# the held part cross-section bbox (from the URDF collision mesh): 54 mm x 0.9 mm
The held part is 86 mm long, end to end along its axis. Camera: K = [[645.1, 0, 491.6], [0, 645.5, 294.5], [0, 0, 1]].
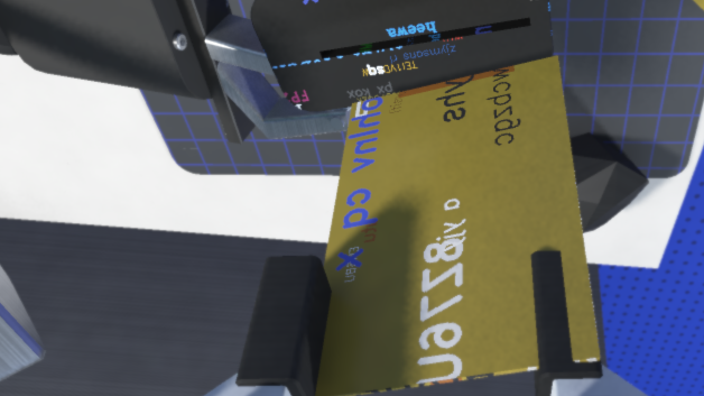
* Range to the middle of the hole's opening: 17.9 cm
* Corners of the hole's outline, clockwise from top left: [320, 51], [528, 17], [529, 25], [323, 59]
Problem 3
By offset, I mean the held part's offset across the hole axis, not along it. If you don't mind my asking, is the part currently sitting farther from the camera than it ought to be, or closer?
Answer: farther
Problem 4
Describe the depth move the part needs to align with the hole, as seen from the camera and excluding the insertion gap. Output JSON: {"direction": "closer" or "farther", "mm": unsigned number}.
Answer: {"direction": "closer", "mm": 4.4}
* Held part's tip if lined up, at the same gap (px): [420, 60]
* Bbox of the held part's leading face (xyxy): [357, 56, 552, 104]
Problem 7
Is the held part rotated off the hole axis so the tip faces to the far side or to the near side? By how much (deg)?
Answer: Near side, 5°
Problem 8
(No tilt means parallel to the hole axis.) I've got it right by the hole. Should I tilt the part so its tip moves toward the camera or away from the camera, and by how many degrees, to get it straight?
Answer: Tip away from the camera, 5°
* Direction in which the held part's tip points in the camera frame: [-0.02, -0.80, 0.60]
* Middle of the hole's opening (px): [423, 38]
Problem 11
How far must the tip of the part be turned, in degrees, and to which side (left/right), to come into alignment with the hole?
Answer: 2 degrees, right
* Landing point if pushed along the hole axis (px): [453, 59]
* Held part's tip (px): [452, 81]
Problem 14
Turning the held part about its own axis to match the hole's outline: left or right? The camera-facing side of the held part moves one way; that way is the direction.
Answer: Right
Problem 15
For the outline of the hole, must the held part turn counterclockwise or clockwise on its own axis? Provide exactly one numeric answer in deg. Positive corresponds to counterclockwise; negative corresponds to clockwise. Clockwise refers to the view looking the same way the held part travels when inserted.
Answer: -5
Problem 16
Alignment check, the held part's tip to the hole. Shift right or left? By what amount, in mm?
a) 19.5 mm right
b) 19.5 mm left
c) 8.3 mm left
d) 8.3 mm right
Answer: c
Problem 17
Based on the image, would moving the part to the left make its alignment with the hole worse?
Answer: No
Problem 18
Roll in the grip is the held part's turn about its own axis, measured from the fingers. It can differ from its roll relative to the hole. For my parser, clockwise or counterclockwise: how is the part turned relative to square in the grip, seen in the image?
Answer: counterclockwise
